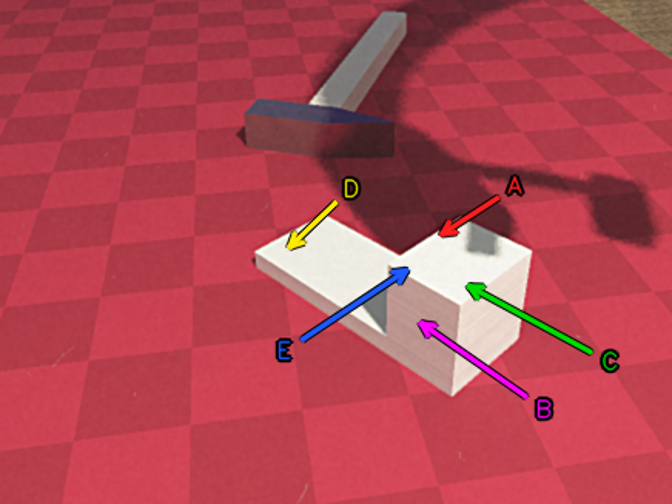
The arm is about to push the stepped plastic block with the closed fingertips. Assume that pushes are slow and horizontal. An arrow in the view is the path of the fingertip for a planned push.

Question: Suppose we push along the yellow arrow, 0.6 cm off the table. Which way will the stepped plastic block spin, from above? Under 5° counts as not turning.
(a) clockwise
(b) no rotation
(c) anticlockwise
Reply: c
